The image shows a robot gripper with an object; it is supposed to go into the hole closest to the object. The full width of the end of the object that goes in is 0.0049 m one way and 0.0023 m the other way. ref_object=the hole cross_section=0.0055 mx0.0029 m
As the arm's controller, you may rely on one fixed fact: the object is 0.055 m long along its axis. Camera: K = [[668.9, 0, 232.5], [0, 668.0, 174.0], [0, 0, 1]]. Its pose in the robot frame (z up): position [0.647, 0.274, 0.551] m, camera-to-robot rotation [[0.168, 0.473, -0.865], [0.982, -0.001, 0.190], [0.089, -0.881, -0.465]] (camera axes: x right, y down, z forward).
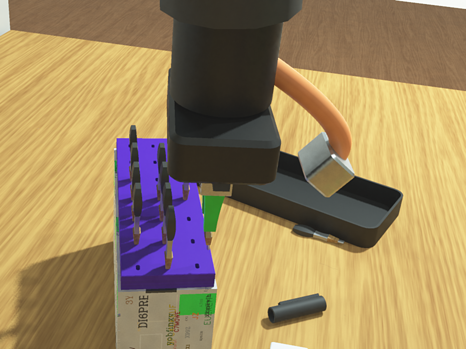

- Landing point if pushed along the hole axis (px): [206, 265]
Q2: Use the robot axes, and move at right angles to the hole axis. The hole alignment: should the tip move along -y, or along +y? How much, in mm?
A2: -y, 6.4 mm
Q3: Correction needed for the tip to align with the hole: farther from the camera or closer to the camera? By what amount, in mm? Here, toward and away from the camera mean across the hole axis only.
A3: Closer, 1.4 mm
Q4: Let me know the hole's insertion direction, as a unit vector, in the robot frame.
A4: [-0.07, 0.00, -1.00]
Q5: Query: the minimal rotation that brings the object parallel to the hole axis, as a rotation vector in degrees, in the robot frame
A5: [-6, -15, 0]
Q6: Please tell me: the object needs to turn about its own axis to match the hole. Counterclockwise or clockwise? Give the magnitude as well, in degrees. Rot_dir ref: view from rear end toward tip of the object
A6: Can't tell exactly from this view: probably between 29 deg clockwise and 22 deg counterclockwise. A closer look or another angle would help.
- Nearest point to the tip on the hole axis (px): [198, 247]
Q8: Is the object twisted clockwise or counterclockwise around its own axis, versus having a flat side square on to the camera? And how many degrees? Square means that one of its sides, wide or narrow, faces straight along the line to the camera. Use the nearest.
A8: Can't tell exactly from this view: somewhere between 42 deg clockwise and 10 deg counterclockwise. A closer look or another angle would help.
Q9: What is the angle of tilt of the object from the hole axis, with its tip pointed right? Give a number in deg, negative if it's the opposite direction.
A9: 3
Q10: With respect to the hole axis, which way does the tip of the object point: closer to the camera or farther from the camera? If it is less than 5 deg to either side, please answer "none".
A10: Farther
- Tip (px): [208, 247]
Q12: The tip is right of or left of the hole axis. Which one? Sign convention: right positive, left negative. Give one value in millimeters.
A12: 6.3
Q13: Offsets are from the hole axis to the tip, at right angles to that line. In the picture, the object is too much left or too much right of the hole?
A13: Too much right
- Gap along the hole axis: 16.1 mm
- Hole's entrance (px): [197, 265]
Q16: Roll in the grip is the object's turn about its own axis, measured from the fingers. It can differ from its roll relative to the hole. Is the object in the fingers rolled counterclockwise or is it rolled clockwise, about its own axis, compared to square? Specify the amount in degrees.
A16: Hard to tell from this view: probably between 7 deg clockwise and 44 deg counterclockwise. I'd look again from closer, or from another side.
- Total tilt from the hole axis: 17 deg
